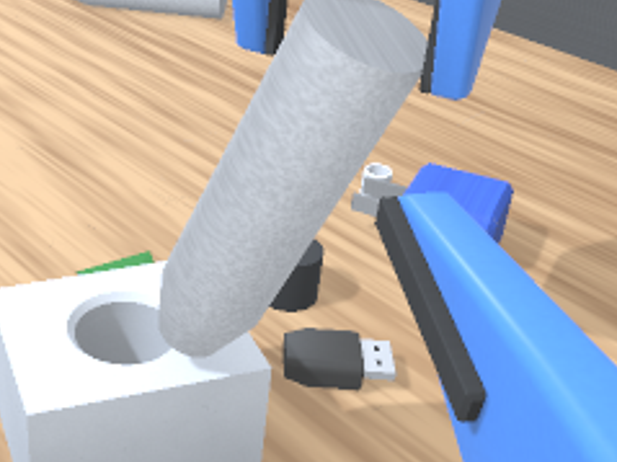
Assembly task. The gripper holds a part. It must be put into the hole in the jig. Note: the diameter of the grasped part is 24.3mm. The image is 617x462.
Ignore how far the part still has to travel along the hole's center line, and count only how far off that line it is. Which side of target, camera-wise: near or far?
Near.
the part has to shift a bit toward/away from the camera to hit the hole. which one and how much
away, 9.4 mm
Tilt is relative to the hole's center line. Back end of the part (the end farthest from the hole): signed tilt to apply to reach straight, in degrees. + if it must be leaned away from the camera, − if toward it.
11°
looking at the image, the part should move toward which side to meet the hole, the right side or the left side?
the left side
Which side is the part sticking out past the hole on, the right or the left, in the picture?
right
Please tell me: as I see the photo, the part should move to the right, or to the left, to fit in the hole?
To the left
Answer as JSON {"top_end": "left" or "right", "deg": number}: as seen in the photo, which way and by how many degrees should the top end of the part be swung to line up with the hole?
{"top_end": "left", "deg": 18}
